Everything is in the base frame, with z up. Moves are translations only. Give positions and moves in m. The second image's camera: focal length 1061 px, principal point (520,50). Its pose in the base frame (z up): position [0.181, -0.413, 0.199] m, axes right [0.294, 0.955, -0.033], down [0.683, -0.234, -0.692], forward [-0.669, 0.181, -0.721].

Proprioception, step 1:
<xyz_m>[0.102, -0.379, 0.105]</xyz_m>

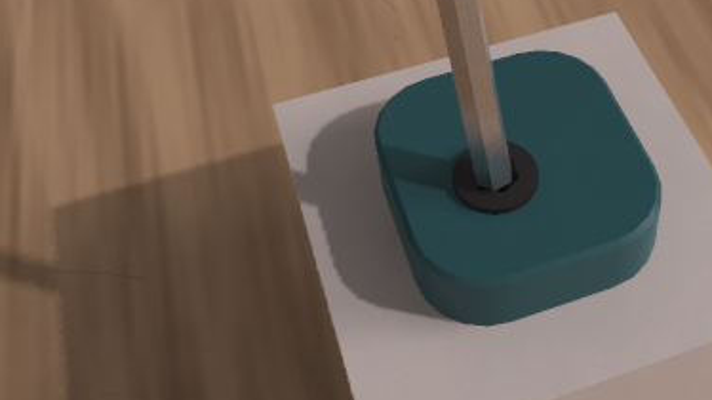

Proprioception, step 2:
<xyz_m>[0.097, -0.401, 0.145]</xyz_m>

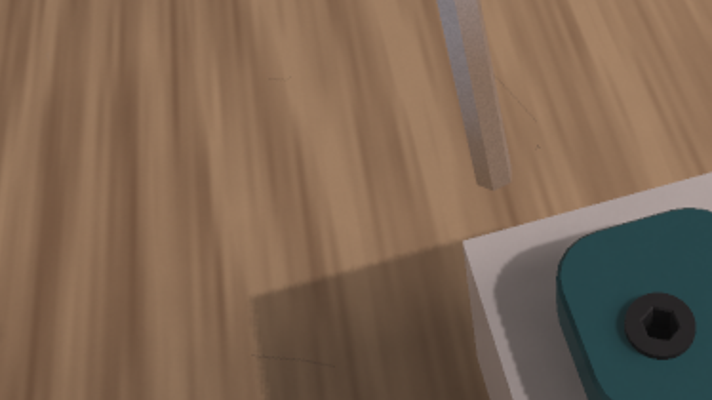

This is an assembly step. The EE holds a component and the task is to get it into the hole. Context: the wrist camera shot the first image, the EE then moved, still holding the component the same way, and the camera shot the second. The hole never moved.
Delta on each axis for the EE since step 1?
[-0.005, -0.022, 0.040]
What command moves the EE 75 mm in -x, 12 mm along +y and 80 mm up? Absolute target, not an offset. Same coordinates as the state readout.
[0.022, -0.389, 0.225]
